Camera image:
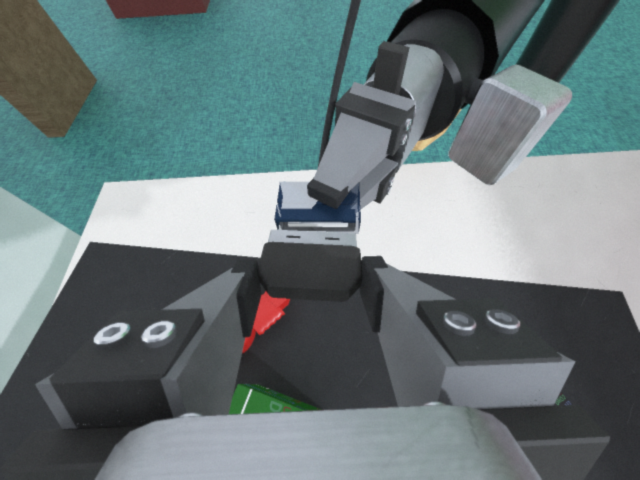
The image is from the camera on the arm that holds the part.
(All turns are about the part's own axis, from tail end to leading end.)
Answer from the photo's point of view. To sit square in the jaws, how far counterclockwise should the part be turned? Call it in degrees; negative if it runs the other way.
+1
